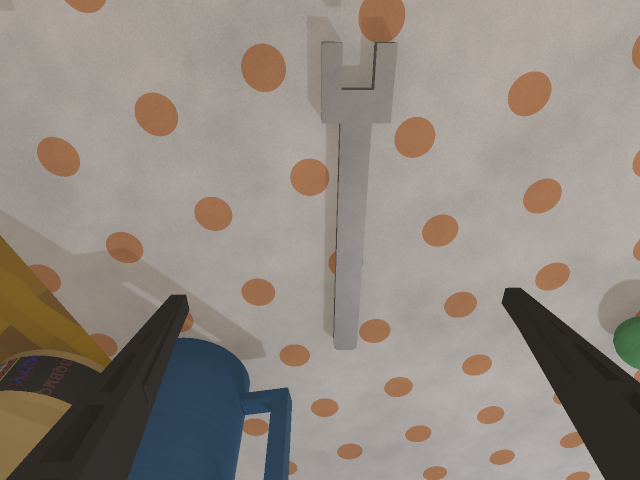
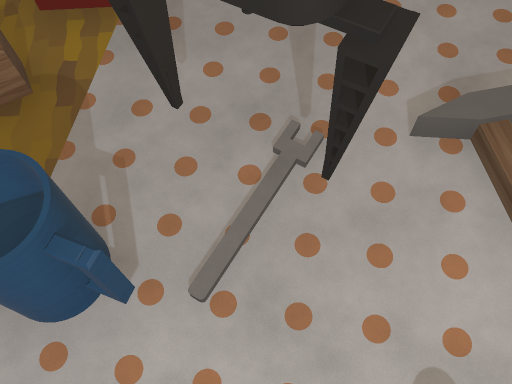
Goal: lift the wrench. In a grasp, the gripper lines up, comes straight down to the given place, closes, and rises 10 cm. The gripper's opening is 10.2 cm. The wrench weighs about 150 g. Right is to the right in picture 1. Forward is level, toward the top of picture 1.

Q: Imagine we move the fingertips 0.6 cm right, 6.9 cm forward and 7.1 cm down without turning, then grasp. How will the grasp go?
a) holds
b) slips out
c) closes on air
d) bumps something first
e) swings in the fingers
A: a

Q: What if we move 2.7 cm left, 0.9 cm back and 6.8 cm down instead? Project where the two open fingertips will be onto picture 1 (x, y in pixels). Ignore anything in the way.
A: [172, 230] and [383, 226]

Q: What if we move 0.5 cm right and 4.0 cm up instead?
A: [163, 406] and [593, 395]

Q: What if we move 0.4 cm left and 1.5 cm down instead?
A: [189, 275] and [475, 269]
